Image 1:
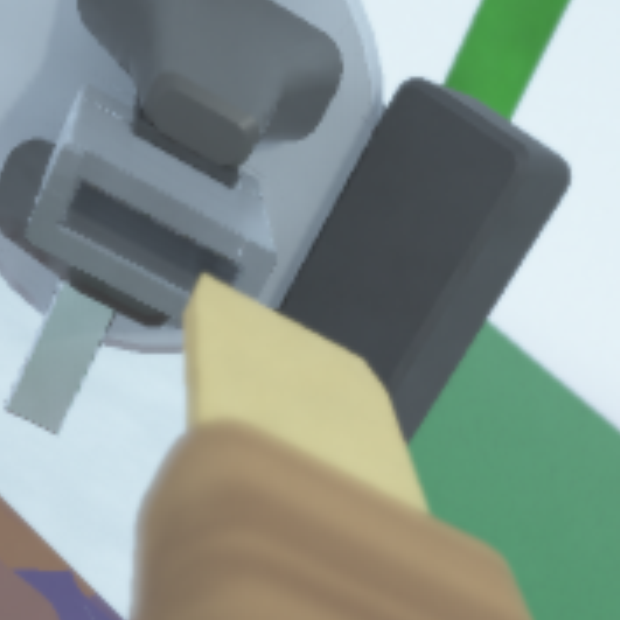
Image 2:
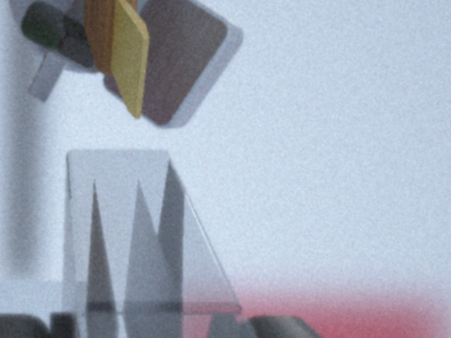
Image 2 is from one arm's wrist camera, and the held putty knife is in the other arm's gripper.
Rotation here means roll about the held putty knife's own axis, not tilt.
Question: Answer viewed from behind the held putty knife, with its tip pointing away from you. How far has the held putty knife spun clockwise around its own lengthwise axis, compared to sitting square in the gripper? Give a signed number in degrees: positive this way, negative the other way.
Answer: 28

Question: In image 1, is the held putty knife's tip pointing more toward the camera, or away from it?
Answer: away

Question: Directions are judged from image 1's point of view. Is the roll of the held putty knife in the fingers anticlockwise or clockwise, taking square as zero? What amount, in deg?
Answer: 28° clockwise
